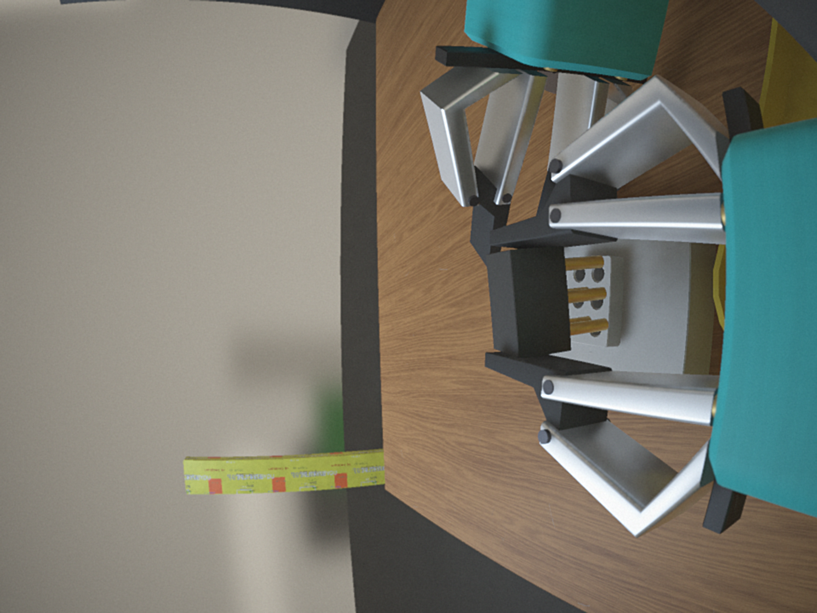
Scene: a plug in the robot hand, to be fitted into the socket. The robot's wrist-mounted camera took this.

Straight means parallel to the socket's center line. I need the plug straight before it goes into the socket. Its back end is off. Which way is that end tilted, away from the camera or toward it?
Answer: Away from the camera.
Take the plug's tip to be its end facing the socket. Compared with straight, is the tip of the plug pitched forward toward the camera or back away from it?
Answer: The tip is pitched forward toward the camera.
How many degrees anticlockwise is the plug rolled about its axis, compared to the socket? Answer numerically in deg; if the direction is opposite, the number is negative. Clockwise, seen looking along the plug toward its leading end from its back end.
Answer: 1
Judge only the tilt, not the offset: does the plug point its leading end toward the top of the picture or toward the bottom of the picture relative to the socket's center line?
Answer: Up
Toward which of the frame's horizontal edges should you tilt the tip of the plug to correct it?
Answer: Toward the bottom edge
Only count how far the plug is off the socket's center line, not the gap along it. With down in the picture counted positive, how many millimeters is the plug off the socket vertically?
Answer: -3.4 mm
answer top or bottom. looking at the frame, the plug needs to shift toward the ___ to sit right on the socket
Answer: bottom
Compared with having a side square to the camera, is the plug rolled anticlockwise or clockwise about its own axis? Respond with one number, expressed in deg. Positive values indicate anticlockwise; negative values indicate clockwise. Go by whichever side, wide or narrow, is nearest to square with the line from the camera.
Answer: -5
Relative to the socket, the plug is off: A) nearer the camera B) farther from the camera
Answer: A
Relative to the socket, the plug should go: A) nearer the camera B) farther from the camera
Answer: B
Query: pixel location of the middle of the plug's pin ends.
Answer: [594, 292]
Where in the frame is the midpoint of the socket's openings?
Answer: [587, 300]
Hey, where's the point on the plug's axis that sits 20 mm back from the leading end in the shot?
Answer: [551, 297]
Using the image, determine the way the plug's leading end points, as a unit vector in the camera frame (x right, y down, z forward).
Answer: [0.98, -0.11, 0.14]
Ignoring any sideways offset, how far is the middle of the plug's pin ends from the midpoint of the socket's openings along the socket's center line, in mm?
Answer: 15.2 mm
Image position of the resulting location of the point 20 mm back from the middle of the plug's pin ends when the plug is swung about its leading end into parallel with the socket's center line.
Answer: [558, 290]
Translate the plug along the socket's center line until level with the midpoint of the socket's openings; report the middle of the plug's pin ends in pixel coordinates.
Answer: [618, 294]
